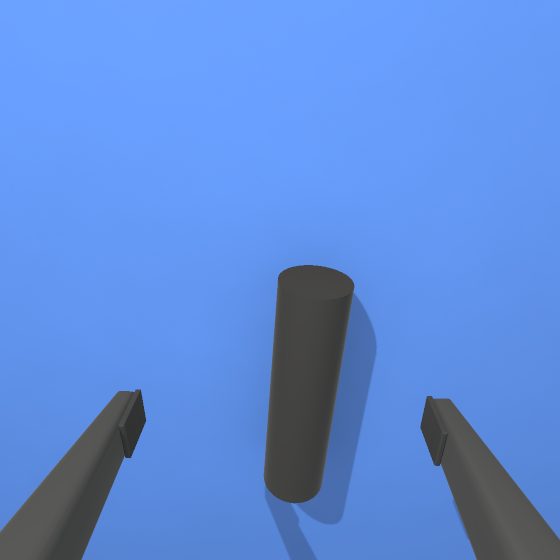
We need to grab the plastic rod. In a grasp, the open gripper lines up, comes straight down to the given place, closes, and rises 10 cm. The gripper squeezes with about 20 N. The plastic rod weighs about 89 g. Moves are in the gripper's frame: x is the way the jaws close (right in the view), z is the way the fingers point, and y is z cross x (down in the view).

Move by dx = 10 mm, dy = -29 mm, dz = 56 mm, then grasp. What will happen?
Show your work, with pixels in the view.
Open fingertips: (197, 266) and (420, 270)
Their height above the table: 8 mm
Way in: clear.
The fingers overlap it by 24 mm from their tips.
Width at the pads: 32 mm
Once gripped, the pads press on it head-on.
Weight: about 89 g
Center of mass: (303, 391), 59 mm horizontally from the middle of where it's gripped
The pads can hold that.
Answer: It's held firmly, and lifts cleanly.
